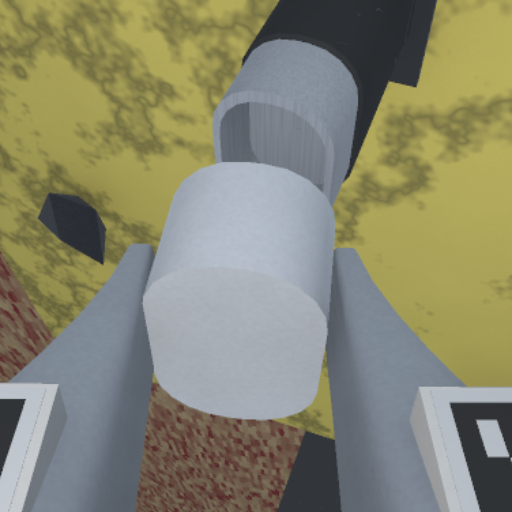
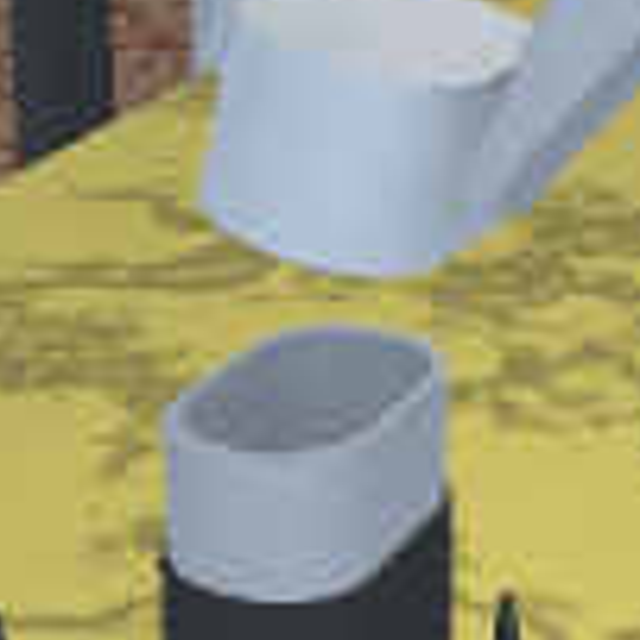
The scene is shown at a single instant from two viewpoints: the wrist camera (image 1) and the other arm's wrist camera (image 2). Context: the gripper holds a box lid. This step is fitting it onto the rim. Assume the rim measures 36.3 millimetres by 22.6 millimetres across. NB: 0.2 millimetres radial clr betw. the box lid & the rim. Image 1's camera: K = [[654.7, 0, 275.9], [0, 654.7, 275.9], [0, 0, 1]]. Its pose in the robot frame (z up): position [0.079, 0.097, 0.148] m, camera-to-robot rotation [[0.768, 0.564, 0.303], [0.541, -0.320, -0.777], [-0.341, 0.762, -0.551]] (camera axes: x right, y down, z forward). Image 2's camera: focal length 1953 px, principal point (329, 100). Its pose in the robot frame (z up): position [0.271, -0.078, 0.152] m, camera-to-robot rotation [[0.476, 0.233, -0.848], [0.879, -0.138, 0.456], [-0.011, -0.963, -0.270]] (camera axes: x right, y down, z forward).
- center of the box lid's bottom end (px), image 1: (253, 253)
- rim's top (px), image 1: (271, 173)
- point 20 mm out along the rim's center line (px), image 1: (230, 254)
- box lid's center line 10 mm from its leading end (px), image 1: (244, 301)
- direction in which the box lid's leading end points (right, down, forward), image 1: [0.11, -0.77, 0.63]
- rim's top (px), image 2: (309, 387)
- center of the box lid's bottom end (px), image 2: (354, 205)
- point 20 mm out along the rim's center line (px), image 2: (306, 207)
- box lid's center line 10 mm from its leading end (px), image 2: (377, 115)
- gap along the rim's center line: 20.1 mm
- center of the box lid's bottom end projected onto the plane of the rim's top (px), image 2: (355, 386)
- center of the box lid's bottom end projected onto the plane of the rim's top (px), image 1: (293, 170)

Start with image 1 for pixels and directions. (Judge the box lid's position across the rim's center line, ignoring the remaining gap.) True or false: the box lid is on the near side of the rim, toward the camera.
True

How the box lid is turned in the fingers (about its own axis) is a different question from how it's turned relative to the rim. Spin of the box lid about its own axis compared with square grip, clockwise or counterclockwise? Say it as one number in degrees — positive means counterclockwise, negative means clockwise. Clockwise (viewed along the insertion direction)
+1

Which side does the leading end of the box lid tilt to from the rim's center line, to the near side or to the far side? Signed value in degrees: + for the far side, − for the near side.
+8

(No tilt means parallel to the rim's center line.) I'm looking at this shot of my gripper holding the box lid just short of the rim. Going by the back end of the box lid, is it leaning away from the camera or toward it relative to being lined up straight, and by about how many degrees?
Toward the camera, 8°

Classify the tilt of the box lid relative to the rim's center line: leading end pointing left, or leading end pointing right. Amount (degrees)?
left, 12°

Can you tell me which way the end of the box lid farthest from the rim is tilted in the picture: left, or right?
Right

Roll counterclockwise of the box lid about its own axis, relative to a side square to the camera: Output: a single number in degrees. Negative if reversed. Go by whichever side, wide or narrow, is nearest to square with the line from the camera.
+6

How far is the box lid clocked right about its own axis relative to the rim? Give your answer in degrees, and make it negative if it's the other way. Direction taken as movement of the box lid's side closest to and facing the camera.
0
